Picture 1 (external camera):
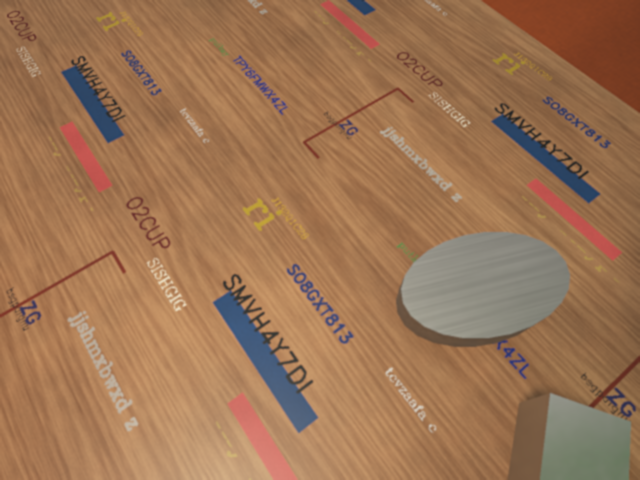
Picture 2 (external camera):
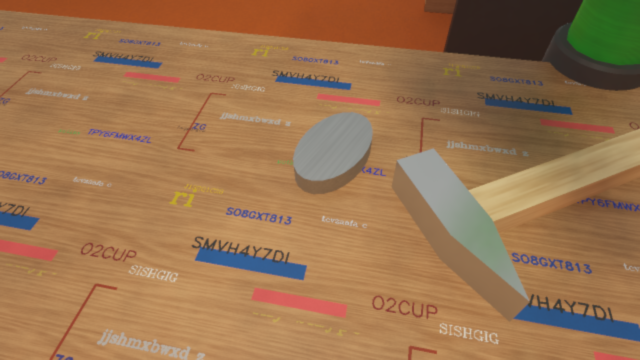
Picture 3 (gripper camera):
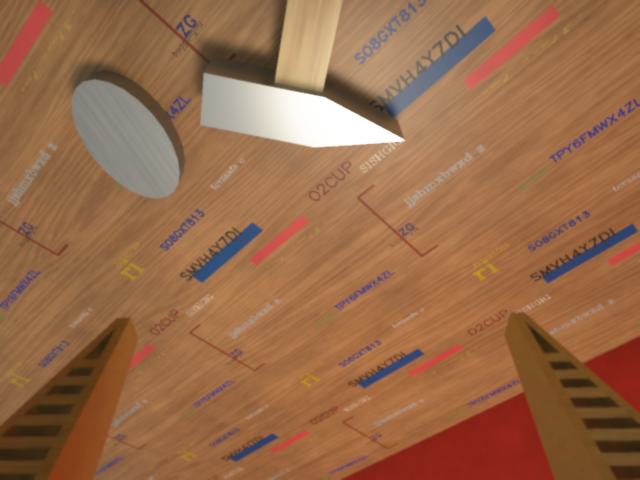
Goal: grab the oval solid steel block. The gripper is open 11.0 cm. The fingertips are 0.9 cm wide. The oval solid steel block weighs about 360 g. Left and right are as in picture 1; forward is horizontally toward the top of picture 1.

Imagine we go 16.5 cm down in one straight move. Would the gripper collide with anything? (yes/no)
yes
